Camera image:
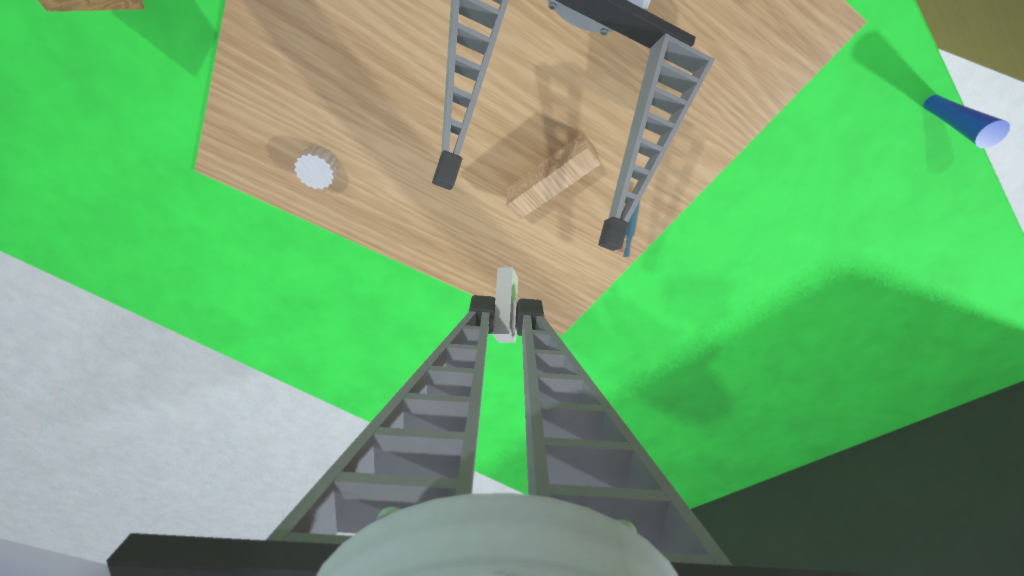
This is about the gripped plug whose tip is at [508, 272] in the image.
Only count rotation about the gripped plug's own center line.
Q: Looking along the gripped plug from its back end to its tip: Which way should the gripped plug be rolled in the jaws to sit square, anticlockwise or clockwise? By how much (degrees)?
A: 15° clockwise
